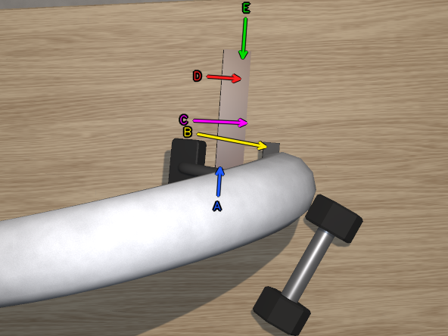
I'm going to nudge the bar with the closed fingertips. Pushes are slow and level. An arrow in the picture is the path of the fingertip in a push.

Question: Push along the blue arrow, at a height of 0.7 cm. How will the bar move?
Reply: It slides along with almost no turn.
